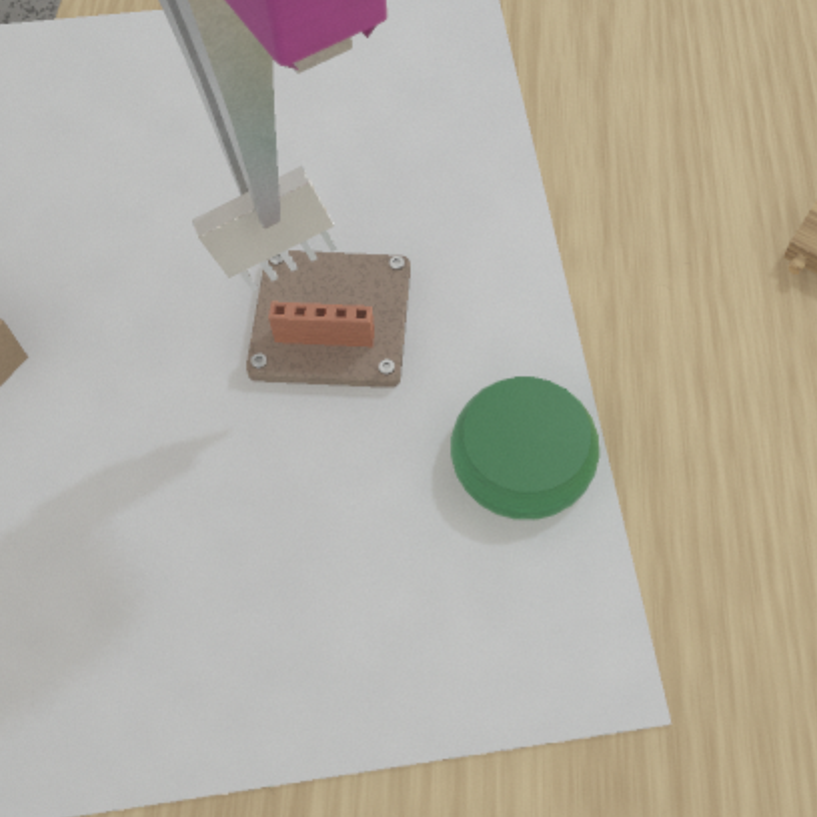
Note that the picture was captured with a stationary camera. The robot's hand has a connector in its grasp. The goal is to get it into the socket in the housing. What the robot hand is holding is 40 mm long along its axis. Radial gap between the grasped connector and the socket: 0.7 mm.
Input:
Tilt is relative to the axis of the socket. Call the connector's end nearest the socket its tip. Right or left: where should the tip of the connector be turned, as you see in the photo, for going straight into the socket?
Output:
left
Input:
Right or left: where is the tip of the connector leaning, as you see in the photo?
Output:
right
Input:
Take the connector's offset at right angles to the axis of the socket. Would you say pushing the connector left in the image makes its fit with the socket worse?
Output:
Yes
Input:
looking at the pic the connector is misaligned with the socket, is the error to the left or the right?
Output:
to the left
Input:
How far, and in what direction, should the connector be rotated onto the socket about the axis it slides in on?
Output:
26 degrees clockwise
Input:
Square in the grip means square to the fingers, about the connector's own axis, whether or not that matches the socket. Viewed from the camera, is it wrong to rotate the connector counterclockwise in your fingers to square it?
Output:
No
